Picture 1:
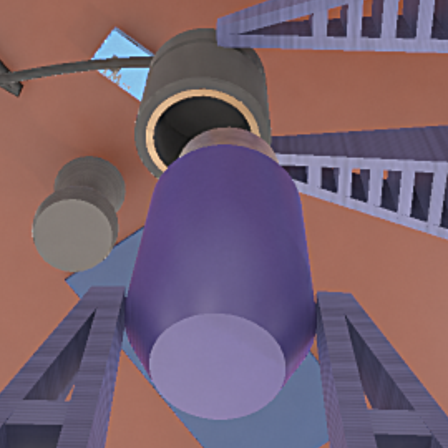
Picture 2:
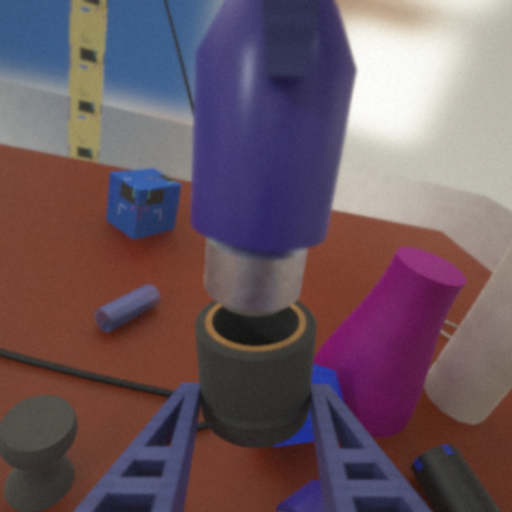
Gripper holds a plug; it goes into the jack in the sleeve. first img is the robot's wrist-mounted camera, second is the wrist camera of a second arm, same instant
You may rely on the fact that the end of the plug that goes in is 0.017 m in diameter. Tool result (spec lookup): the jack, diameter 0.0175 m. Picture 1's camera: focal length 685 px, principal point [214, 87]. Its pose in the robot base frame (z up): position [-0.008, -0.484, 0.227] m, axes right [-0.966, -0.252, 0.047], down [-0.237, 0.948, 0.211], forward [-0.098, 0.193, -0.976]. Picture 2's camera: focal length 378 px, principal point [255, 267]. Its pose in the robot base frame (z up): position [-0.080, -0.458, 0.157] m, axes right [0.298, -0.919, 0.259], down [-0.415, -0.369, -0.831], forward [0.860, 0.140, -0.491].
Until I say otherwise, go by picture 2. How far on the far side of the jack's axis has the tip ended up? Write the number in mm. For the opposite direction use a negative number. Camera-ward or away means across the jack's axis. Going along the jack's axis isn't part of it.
-4.6
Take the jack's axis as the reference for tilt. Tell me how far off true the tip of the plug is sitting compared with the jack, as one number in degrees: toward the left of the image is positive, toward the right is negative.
6°
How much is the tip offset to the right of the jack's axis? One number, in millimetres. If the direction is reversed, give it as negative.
-0.9
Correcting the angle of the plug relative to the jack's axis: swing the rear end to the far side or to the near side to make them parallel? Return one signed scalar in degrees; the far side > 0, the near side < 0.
-1
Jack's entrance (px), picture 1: [202, 139]
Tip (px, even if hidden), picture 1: [228, 166]
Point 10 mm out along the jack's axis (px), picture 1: [200, 171]
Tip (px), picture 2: [251, 298]
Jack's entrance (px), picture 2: [255, 319]
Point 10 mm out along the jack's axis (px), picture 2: [255, 274]
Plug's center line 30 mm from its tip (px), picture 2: [270, 121]
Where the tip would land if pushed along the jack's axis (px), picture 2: [251, 332]
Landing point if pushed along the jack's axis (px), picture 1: [228, 143]
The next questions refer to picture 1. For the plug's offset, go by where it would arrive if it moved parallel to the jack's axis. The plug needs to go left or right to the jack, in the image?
Left
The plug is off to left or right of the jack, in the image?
Right
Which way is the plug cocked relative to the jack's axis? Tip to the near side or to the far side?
Far side
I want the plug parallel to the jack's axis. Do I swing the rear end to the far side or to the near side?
Far side
